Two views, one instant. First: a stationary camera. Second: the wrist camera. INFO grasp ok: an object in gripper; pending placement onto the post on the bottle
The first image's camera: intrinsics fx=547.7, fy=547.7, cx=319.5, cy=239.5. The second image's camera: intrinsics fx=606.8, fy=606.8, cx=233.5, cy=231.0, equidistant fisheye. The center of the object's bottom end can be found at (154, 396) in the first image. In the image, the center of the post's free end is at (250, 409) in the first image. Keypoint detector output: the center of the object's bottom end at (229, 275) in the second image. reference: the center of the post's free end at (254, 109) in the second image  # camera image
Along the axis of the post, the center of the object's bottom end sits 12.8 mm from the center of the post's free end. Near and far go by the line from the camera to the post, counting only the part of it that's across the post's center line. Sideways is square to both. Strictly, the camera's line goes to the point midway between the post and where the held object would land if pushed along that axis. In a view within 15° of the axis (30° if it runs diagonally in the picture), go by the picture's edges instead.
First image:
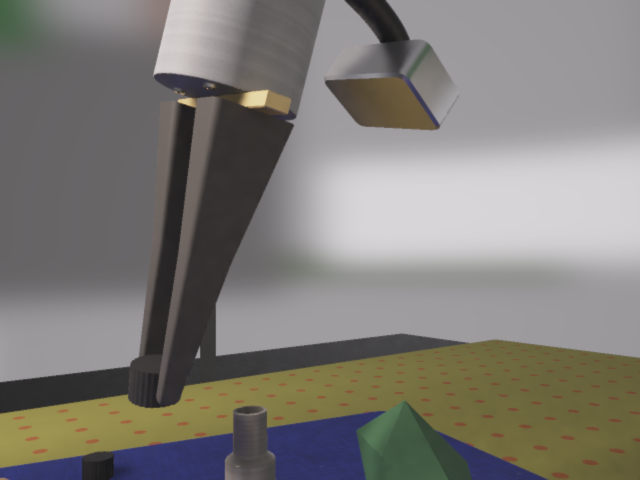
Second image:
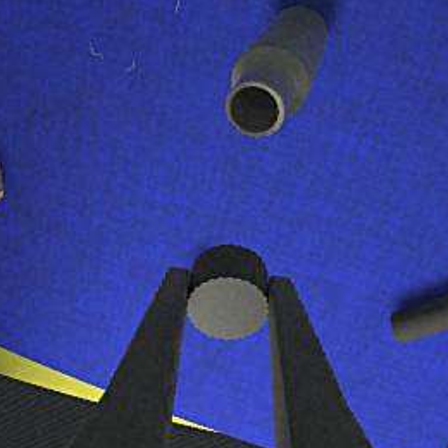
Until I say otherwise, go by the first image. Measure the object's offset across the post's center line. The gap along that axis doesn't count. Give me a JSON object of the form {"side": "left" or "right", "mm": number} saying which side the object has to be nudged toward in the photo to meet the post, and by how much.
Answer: {"side": "right", "mm": 41}
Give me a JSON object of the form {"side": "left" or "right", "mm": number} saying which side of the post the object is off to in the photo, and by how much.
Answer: {"side": "left", "mm": 41}
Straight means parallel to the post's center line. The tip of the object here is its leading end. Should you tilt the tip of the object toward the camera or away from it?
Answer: toward
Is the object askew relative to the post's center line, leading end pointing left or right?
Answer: left
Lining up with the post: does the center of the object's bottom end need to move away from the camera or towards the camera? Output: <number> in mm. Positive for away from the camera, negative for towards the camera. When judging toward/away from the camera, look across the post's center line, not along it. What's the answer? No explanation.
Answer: +17
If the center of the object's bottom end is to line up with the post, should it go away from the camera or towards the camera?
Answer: away
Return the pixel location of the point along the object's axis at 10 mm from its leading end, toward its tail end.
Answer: (156, 374)
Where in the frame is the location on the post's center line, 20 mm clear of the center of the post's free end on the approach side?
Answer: (249, 367)
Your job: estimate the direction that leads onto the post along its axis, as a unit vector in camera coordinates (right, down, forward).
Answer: [0.01, 1.00, -0.04]
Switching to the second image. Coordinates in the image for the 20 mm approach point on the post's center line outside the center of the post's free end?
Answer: (236, 139)
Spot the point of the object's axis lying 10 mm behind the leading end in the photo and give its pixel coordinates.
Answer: (228, 298)
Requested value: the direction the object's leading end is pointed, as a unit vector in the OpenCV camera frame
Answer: [0.02, -0.55, 0.84]
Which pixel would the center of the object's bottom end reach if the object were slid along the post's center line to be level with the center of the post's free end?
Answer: (239, 250)
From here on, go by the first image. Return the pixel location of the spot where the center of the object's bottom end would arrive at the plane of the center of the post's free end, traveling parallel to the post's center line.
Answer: (154, 427)
